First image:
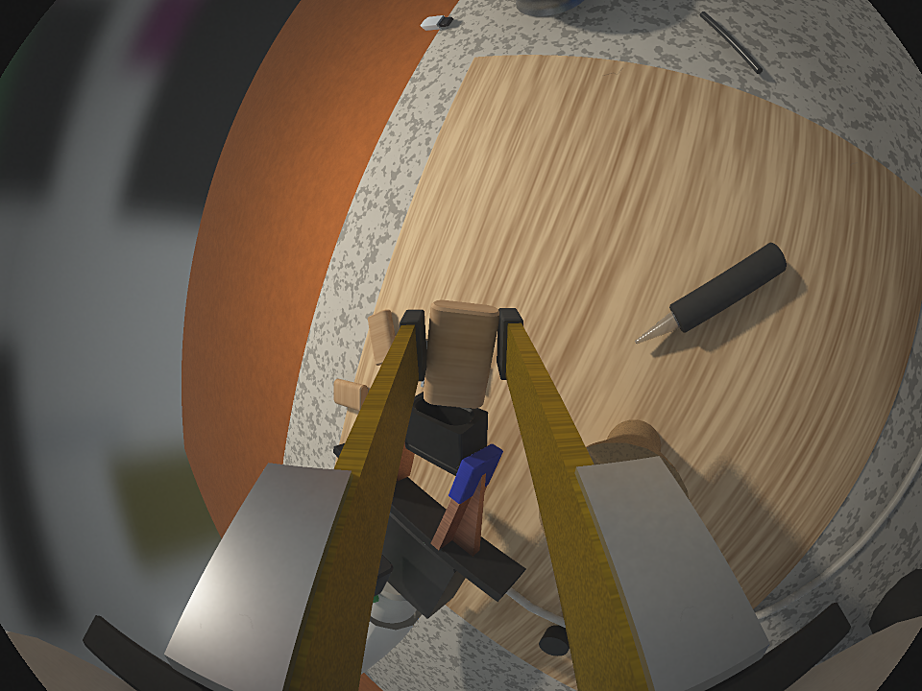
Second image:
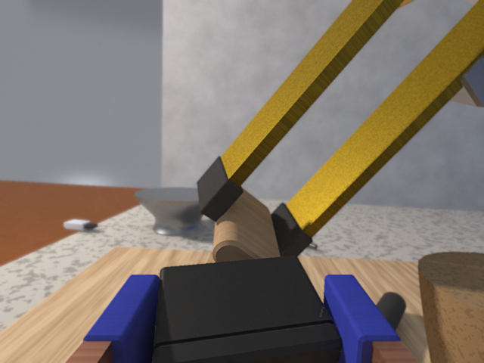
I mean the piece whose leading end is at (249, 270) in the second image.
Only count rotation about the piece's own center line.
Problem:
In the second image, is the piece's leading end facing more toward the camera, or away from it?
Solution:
Toward

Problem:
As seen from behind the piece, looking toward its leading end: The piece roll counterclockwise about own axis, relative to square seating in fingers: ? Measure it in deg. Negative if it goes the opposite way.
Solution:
0
